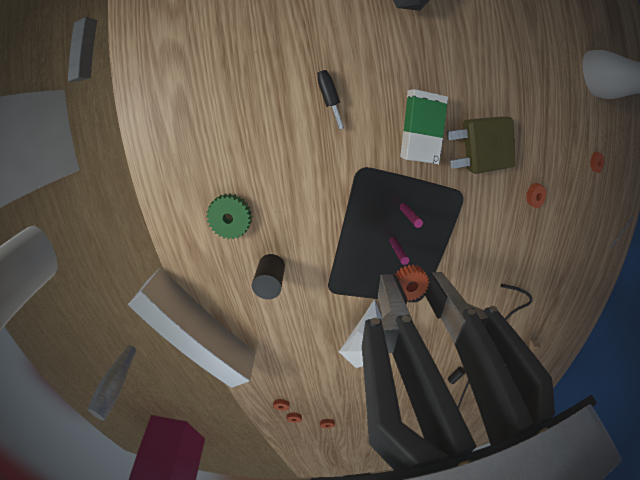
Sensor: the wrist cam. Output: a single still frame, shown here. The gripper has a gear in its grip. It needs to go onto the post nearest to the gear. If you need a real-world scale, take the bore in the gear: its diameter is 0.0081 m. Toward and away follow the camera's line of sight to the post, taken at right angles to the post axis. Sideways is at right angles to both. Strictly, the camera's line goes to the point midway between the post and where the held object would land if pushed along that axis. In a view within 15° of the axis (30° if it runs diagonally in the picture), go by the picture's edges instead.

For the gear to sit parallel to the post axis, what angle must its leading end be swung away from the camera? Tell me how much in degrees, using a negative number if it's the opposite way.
0
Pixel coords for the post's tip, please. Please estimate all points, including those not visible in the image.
[405, 261]
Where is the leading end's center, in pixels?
[408, 279]
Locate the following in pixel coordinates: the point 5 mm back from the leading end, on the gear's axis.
[411, 284]
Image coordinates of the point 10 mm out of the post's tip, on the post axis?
[409, 268]
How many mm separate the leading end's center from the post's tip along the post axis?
21 mm
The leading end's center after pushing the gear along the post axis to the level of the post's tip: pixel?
[400, 263]
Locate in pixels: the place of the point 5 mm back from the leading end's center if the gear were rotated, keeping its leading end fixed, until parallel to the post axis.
[411, 284]
